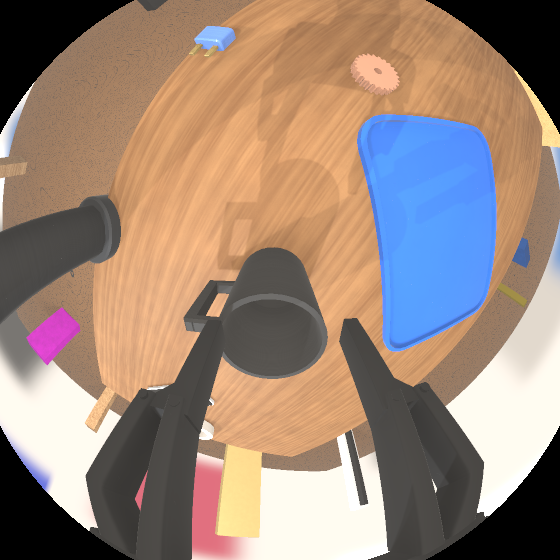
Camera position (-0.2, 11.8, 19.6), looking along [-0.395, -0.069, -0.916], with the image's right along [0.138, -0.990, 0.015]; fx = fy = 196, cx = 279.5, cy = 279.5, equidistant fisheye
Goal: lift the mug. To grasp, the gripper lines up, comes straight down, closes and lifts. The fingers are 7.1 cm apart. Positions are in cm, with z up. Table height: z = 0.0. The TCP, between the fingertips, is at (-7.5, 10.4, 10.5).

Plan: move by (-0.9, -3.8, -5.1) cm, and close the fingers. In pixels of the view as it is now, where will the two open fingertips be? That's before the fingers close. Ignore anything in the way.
(282, 308) and (360, 305)

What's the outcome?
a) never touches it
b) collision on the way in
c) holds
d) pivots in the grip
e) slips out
c

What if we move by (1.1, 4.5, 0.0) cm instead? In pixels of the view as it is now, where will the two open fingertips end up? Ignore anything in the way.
(155, 305) and (268, 308)

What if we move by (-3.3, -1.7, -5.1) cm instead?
(255, 327) and (333, 325)

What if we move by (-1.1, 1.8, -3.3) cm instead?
(211, 312) and (303, 313)

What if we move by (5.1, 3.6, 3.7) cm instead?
(115, 269) and (312, 264)
